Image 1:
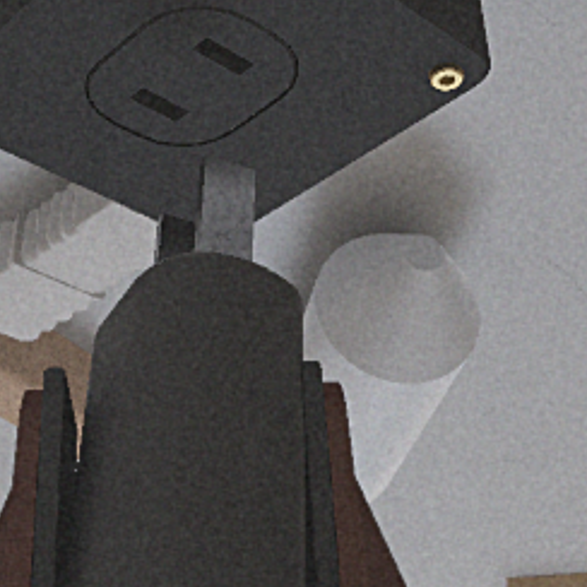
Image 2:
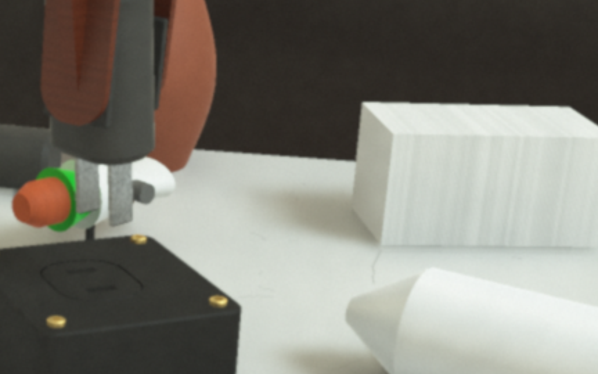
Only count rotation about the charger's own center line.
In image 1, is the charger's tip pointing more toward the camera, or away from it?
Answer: away
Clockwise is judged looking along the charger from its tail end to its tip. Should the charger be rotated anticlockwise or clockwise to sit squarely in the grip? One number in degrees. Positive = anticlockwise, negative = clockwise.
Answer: 24
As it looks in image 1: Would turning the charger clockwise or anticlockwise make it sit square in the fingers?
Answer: anticlockwise
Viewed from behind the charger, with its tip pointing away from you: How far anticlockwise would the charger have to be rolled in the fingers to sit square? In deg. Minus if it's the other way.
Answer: 24
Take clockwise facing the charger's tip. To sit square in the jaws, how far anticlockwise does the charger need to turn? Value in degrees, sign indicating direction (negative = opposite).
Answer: -24
